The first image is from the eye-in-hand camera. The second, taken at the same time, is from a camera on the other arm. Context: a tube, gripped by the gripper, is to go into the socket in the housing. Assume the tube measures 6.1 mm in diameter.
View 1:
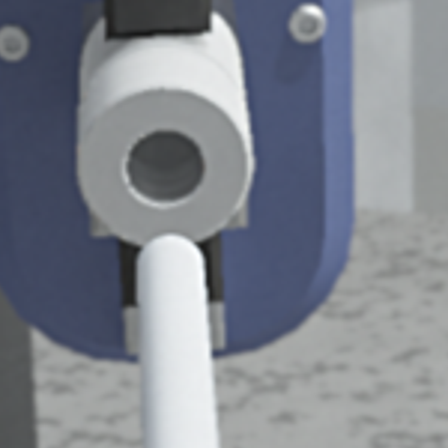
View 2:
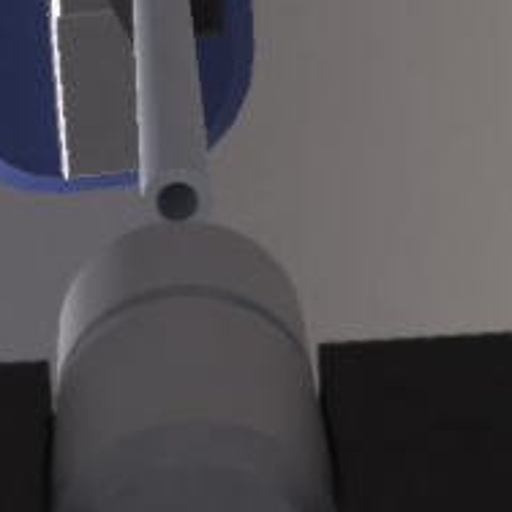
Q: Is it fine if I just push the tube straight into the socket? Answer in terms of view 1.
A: Yes. It's lined up and straight, so slide it straight in.
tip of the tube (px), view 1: [169, 266]
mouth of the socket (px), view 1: [164, 168]
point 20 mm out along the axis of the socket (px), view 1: [168, 240]
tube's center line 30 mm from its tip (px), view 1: [176, 402]
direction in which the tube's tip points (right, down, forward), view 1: [0.02, -0.50, 0.87]
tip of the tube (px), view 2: [177, 202]
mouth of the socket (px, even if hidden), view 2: [181, 330]
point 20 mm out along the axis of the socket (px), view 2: [174, 227]
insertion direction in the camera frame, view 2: [-0.01, 0.37, -0.93]
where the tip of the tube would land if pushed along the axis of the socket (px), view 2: [186, 330]
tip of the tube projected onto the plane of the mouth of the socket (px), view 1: [164, 171]
